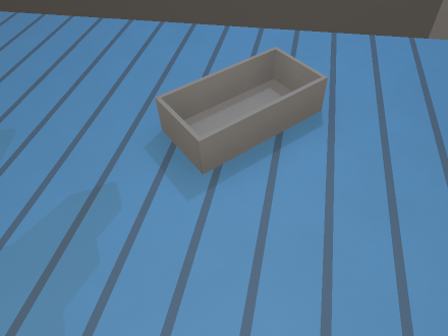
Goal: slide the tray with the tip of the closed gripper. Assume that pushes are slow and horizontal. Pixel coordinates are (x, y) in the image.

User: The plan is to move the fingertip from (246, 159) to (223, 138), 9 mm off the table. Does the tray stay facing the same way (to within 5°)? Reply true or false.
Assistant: false
